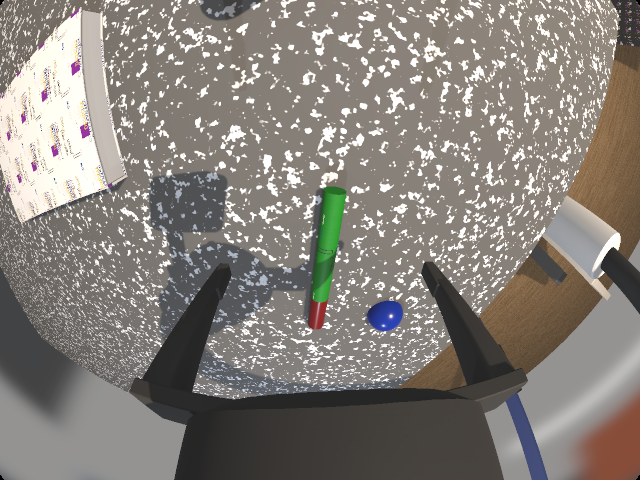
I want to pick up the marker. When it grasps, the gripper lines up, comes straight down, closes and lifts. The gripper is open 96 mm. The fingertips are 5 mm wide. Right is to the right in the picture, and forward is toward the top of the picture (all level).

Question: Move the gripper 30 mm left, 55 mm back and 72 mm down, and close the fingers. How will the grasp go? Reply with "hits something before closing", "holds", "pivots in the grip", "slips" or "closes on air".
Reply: holds

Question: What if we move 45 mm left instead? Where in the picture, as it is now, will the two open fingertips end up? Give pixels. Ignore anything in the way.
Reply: (158, 266) and (333, 269)

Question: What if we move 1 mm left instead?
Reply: (228, 269) and (420, 267)

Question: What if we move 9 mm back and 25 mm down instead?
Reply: (245, 255) and (405, 254)

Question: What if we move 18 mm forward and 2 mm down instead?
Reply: (224, 236) and (429, 235)
